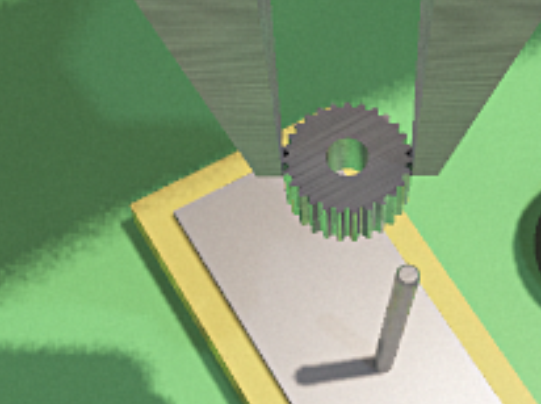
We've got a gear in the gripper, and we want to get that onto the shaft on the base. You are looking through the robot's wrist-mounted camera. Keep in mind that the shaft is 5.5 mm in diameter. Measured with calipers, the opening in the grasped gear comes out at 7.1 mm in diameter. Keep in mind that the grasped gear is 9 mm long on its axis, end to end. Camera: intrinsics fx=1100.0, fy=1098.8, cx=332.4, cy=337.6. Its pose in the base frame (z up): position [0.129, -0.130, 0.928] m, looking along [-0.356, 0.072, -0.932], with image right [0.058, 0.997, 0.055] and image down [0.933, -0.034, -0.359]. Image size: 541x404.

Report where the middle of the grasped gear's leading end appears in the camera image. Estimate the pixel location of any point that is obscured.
(347, 187)
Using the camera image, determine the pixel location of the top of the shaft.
(408, 274)
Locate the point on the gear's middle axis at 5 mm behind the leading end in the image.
(347, 171)
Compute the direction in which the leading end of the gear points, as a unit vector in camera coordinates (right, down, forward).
[0.02, 0.39, 0.92]
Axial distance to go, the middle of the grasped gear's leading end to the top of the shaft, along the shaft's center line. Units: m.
0.050 m
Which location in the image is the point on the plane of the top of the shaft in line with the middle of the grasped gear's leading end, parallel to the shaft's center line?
(331, 302)
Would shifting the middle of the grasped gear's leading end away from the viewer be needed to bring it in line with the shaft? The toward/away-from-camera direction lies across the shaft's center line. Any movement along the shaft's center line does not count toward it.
yes
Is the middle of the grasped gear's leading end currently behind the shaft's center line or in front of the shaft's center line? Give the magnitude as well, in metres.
in front, 0.010 m
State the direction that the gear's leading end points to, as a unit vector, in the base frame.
[0.04, 0.07, -1.00]
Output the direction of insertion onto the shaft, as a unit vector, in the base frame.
[0.00, 0.00, -1.00]
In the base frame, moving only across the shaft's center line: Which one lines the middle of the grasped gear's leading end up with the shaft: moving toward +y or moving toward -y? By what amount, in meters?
+y, 0.017 m
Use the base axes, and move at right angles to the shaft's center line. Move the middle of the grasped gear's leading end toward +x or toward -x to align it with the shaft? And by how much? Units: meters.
-x, 0.006 m
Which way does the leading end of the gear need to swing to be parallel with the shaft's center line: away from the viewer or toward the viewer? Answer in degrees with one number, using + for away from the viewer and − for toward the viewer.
1.3
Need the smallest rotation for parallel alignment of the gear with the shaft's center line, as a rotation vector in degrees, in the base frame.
[-4, 2, 0]
